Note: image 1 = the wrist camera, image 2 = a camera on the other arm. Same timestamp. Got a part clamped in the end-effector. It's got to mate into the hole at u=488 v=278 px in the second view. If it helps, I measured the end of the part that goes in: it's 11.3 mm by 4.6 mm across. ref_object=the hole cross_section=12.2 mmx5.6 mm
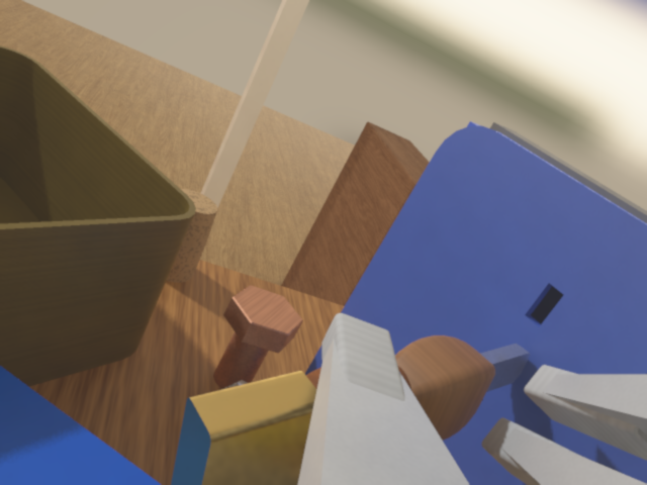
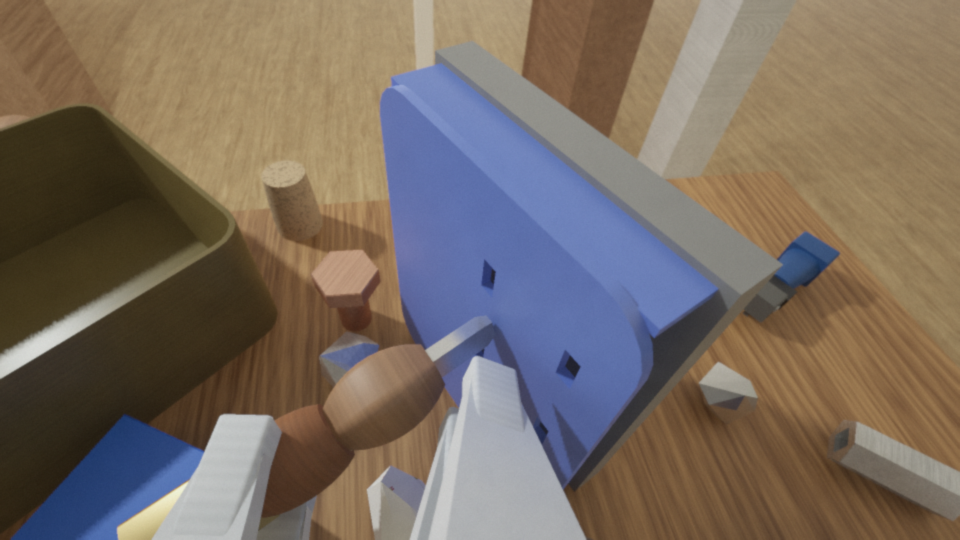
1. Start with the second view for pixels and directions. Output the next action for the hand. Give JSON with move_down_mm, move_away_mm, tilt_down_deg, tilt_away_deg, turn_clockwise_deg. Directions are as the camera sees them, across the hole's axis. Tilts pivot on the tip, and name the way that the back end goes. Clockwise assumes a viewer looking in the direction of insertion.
{"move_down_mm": -12.5, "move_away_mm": -12.8, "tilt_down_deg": -5, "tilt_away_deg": -10, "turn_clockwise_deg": 5}

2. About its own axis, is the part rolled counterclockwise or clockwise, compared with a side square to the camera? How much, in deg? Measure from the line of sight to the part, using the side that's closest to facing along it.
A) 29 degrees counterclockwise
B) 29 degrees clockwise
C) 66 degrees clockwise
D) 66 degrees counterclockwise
A

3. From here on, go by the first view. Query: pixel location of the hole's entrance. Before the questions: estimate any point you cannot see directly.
(543, 305)

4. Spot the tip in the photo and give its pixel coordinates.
(521, 361)

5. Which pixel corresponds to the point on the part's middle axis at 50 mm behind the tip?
(397, 400)

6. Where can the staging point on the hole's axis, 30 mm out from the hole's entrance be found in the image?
(488, 303)

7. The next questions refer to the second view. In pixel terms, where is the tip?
(490, 325)

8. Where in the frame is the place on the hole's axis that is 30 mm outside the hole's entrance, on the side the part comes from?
(394, 326)

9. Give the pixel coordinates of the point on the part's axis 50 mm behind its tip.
(347, 423)

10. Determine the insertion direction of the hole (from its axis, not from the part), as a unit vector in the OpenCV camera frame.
[0.82, -0.41, 0.40]

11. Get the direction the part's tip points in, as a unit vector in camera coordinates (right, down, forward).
[0.82, -0.52, 0.24]

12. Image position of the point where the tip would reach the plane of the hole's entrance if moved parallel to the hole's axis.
(493, 324)

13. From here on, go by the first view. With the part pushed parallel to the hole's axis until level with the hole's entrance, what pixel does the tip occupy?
(522, 360)

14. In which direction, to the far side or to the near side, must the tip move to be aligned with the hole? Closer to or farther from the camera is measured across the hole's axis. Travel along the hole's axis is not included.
Near side

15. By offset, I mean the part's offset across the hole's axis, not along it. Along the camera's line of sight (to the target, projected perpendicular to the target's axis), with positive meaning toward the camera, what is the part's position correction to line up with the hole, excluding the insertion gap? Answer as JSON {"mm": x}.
{"mm": 8.2}

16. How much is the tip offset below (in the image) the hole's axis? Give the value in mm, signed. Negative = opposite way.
15.9

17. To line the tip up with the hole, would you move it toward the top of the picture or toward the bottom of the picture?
Up
